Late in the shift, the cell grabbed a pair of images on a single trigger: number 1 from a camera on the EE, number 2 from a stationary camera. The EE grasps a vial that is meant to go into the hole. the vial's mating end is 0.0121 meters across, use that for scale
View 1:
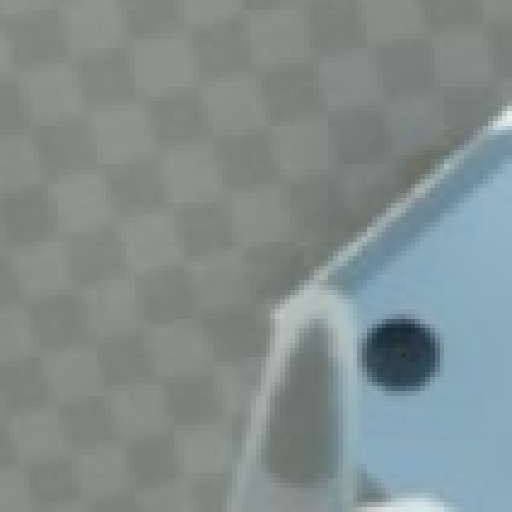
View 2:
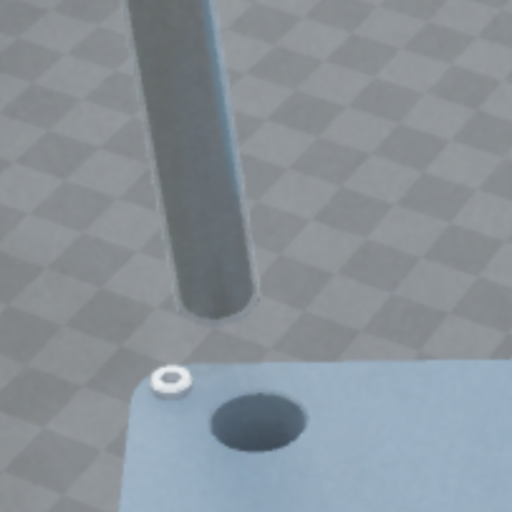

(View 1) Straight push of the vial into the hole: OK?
Not yet. Tilt the vial's rear end 2° right and 4° up in the image, pivoting on its tip. Shift the vial 14 mm right and 7 mm down in the image. Then slide it straight in.
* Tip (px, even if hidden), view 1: (318,322)
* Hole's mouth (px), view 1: (400,356)
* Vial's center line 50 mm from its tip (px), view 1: (303,431)
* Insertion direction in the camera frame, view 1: [0.06, -0.34, 0.94]
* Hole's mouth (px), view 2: (257,420)
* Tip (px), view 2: (218,303)
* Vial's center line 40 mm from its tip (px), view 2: (178,61)
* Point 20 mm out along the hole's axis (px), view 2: (251,304)
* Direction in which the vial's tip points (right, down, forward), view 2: [0.01, 0.76, 0.65]
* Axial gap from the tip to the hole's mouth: 10 mm
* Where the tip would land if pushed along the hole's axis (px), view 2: (222,356)
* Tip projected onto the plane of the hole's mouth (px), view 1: (317,312)
